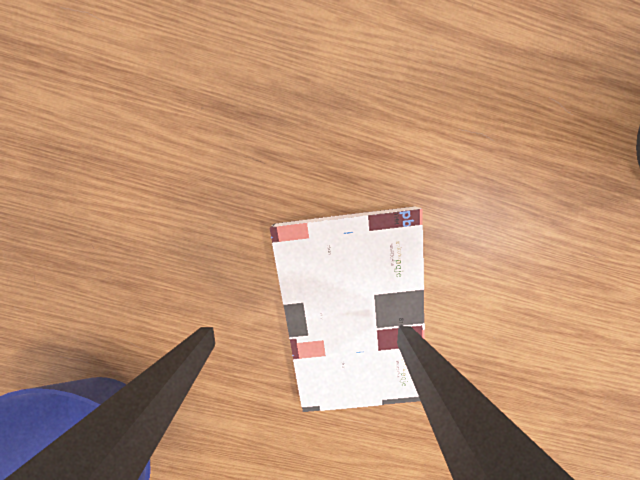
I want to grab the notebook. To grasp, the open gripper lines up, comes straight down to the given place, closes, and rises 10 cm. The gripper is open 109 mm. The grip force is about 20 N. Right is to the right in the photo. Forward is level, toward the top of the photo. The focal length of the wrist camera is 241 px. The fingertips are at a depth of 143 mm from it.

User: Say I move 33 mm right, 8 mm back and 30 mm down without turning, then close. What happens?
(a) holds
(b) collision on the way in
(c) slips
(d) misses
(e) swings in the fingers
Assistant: a

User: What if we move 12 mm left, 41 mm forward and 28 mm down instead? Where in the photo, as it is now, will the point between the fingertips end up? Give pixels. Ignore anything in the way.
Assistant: (289, 253)

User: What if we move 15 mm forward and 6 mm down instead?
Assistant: (306, 307)

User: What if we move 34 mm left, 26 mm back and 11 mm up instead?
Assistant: (247, 384)

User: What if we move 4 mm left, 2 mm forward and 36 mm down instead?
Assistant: (303, 301)
